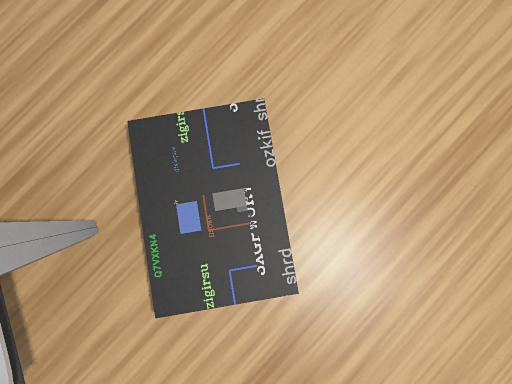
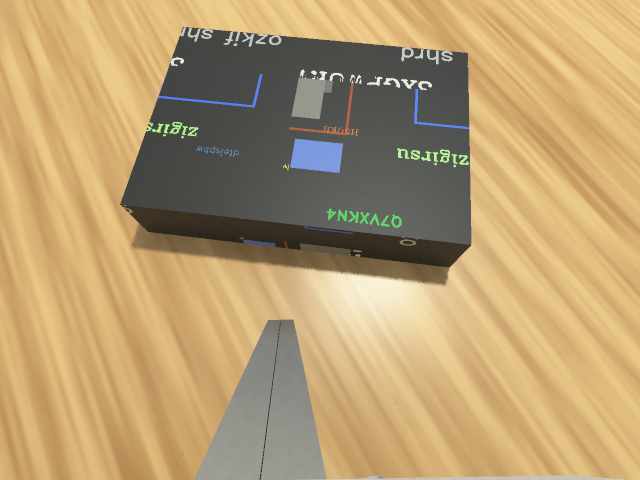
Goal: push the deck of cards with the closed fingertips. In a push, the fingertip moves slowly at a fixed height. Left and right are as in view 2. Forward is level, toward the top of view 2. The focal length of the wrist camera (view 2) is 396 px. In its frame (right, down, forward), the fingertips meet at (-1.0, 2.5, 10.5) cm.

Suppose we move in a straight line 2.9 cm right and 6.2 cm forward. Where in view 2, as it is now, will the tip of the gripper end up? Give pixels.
(377, 137)

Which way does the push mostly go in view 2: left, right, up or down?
up

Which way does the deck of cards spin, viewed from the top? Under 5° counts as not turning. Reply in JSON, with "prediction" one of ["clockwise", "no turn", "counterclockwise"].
{"prediction": "counterclockwise"}

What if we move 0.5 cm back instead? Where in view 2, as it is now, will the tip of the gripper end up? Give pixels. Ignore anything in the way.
(281, 353)

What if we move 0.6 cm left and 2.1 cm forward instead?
(263, 258)

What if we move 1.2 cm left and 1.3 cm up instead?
(225, 323)

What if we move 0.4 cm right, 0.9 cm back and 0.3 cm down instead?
(298, 367)
